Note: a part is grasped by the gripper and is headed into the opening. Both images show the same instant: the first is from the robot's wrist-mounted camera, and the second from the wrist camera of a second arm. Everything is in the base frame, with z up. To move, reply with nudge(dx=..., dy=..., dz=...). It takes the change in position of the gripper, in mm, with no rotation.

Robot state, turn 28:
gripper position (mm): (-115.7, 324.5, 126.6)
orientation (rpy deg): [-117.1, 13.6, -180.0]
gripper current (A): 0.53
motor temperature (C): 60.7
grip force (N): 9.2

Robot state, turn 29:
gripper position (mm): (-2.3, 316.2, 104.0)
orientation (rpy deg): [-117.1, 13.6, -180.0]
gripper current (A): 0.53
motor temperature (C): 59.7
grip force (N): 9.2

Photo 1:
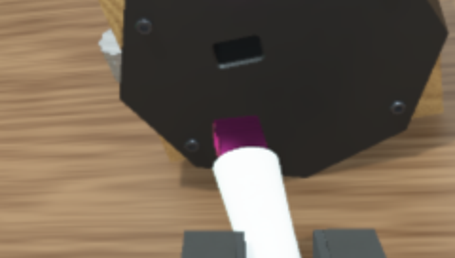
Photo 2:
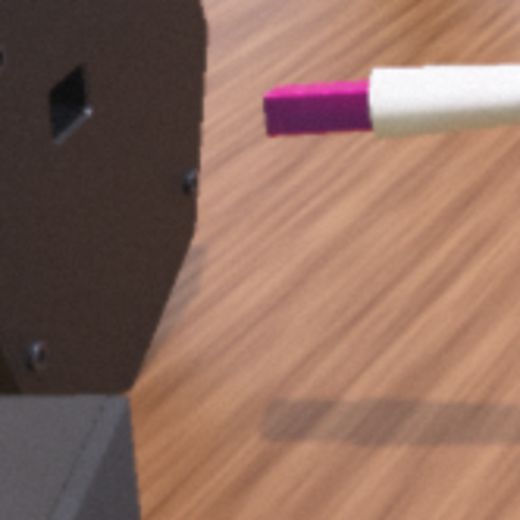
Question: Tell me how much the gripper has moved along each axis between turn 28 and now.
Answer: (113.4, -8.3, -22.6)
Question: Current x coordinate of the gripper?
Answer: -2.3 mm
